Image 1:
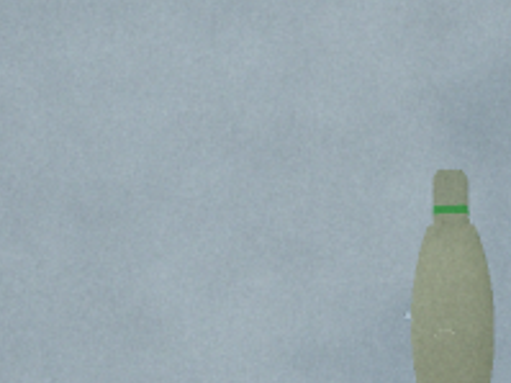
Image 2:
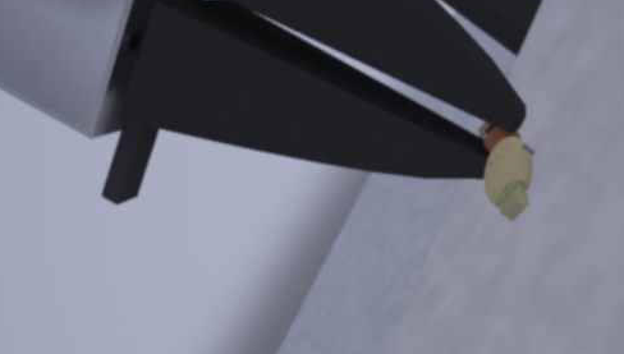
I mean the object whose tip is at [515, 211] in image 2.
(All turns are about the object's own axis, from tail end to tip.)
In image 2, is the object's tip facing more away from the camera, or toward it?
toward
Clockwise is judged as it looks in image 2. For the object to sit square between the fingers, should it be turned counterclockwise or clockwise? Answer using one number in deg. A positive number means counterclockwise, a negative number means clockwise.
16
